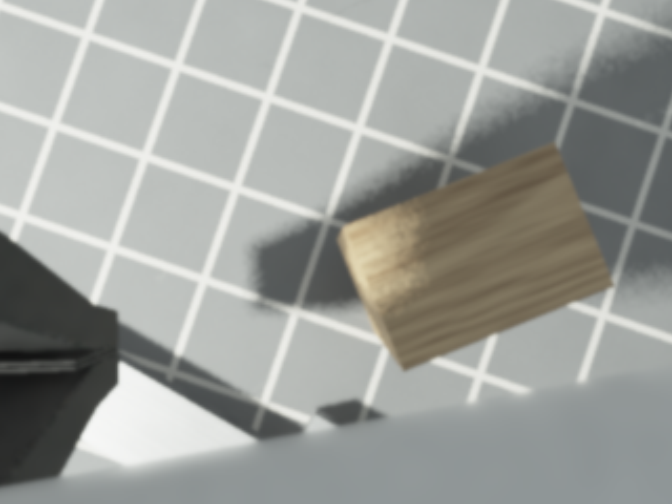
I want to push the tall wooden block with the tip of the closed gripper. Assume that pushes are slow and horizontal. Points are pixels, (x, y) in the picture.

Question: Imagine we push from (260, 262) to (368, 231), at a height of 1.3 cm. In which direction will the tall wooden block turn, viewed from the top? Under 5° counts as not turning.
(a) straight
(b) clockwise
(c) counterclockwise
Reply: b
